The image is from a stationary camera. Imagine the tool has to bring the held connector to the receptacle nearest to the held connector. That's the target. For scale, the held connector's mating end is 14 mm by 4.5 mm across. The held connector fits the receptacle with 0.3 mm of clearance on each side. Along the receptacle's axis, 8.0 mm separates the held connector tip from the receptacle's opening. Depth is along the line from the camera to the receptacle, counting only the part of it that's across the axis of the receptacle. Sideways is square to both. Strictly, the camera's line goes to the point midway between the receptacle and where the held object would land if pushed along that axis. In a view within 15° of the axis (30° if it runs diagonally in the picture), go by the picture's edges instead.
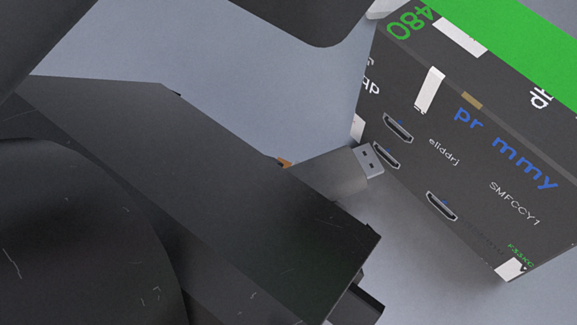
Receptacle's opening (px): (385, 156)
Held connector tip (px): (376, 158)
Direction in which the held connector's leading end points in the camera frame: [0.92, -0.35, 0.16]
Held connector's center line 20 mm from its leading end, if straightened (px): (341, 185)
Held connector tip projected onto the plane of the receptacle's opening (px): (389, 147)
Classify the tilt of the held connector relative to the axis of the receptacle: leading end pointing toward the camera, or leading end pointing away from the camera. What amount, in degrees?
6.8° toward
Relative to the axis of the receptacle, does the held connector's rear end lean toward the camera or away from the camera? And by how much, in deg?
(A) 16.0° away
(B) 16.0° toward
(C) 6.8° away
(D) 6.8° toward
C
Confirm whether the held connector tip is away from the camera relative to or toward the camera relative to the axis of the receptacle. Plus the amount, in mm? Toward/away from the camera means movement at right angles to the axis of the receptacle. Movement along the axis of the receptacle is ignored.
7.0 mm toward
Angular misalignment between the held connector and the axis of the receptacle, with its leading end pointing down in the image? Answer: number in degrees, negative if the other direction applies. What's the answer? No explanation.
+16.1
